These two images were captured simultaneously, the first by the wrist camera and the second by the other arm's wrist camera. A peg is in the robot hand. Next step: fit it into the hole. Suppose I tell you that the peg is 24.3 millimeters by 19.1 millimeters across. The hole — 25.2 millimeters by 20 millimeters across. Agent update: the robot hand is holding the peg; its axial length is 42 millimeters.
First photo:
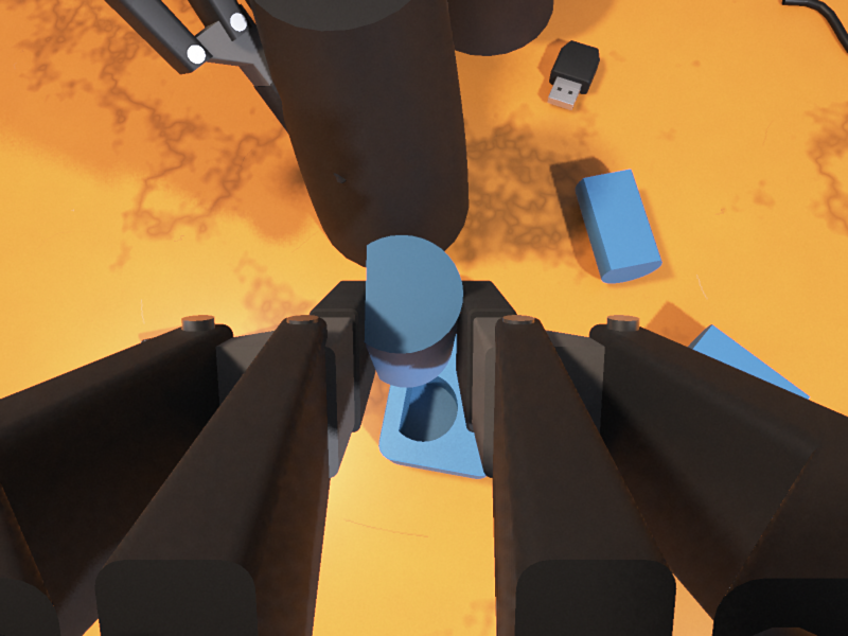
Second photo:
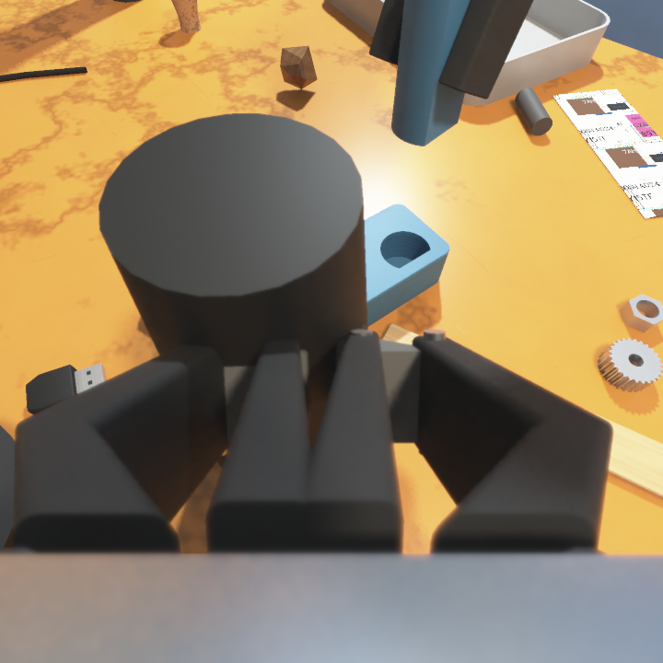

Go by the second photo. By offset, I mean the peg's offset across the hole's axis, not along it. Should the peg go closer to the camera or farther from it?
Farther
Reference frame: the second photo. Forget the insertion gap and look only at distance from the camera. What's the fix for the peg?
Move it away from the camera.
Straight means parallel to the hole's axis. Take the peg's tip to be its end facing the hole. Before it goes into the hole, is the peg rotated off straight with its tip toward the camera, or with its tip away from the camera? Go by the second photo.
It's rotated with its tip toward the camera.
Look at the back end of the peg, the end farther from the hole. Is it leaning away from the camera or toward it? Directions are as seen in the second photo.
Away
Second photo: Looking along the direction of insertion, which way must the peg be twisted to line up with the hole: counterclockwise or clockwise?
clockwise
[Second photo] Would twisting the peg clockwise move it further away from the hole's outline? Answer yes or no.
No
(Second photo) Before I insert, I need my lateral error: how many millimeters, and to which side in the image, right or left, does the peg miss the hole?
2.7 mm, left
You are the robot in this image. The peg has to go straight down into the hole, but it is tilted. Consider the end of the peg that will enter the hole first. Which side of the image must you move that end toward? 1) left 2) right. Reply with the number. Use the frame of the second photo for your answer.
1
